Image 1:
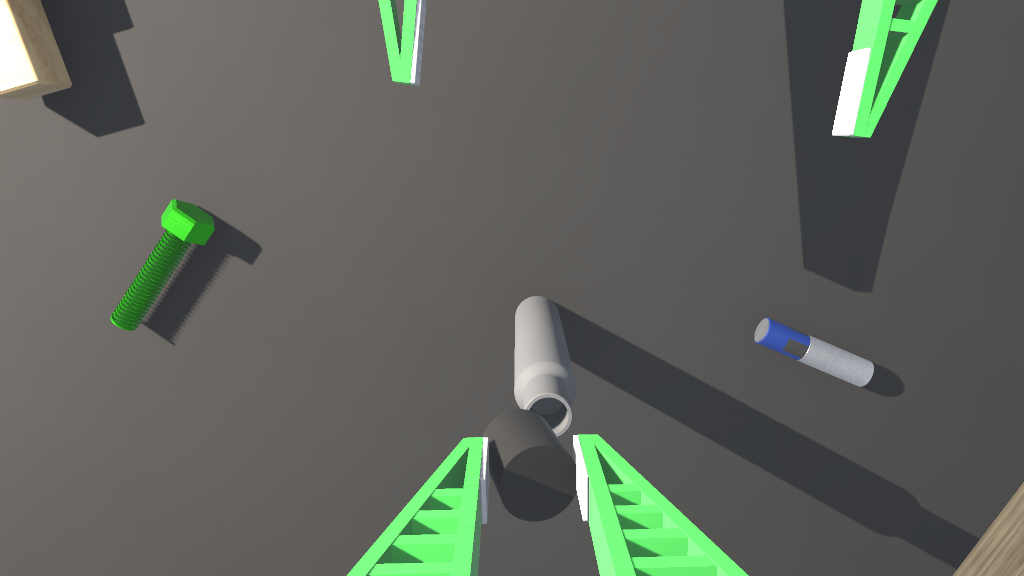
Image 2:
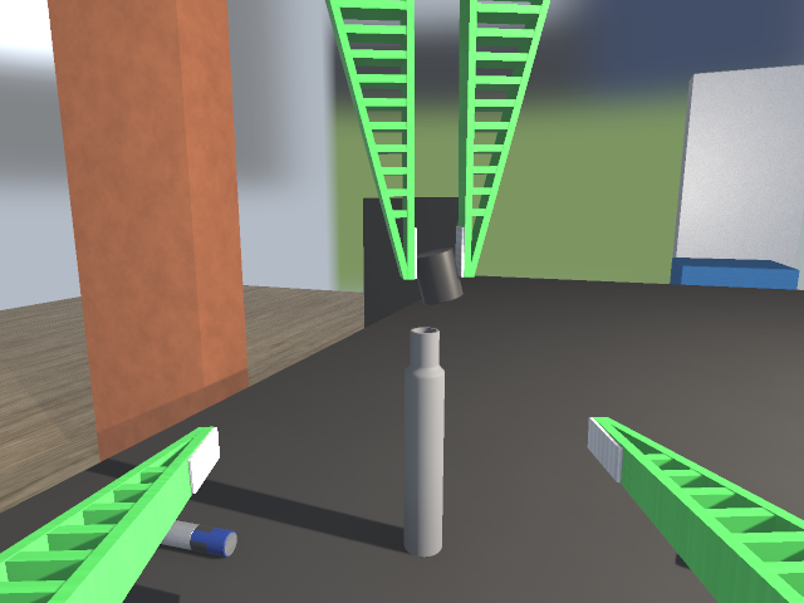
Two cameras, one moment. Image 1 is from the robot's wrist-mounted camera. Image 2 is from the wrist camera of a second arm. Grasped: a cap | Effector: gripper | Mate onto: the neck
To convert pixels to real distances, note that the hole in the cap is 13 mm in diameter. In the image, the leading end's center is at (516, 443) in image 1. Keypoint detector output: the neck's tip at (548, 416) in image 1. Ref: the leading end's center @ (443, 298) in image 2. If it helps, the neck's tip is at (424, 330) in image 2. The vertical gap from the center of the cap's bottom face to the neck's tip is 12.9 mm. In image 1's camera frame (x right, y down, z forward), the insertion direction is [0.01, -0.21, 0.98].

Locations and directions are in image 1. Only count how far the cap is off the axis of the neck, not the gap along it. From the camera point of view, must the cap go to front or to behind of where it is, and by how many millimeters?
To front, 0.7 mm

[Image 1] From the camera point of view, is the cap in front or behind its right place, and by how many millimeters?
Behind, 0.7 mm

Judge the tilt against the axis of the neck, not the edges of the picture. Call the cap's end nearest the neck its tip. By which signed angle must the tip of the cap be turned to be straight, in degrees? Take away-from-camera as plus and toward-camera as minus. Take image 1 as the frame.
+2°

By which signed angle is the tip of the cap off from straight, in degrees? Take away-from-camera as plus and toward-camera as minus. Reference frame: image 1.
-2°

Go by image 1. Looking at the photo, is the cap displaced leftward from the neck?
Yes

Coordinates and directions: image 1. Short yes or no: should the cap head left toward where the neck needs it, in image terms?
No

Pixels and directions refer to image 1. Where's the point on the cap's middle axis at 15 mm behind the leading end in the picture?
(533, 473)

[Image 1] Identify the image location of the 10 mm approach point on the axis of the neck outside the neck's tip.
(550, 433)

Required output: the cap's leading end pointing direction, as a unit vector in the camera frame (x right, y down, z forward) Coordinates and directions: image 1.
[-0.23, -0.21, 0.95]

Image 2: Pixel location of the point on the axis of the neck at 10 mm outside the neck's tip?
(425, 306)

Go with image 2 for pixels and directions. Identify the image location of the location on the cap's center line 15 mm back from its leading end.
(434, 263)

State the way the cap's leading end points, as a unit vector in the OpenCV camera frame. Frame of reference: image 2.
[0.24, 0.95, 0.20]

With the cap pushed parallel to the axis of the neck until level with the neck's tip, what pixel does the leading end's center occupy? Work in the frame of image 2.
(442, 329)

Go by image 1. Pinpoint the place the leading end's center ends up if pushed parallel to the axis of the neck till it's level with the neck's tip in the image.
(516, 420)

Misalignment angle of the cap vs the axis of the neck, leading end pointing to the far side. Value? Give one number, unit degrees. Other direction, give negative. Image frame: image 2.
2
